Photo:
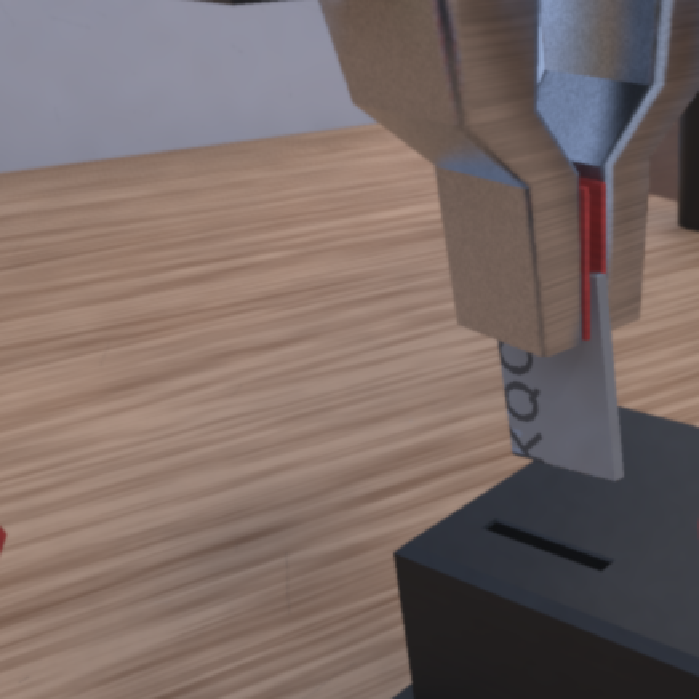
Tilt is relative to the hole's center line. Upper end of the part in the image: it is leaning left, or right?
left
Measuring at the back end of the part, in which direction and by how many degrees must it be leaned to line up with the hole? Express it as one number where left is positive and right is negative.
-4°
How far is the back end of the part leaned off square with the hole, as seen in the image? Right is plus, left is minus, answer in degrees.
-4°
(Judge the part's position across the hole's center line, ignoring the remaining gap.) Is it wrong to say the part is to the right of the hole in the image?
No
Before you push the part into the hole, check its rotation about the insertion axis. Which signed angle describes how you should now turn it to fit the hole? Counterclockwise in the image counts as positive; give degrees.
+9°
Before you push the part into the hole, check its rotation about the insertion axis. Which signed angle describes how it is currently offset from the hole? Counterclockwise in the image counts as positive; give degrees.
-9°
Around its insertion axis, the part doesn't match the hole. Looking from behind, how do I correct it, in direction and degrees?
Counter-clockwise by 9°
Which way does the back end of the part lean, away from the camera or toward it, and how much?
Away from the camera, 7 degrees.
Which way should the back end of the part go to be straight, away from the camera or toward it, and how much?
Toward the camera, 7 degrees.
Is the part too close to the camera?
Yes.
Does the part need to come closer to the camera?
No.
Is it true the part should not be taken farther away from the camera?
No
